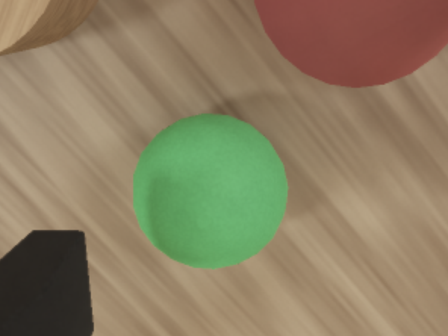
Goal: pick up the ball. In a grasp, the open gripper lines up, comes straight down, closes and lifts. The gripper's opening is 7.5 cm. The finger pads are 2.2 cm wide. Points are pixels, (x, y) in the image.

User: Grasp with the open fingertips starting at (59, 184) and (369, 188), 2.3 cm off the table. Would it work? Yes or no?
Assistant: Yes
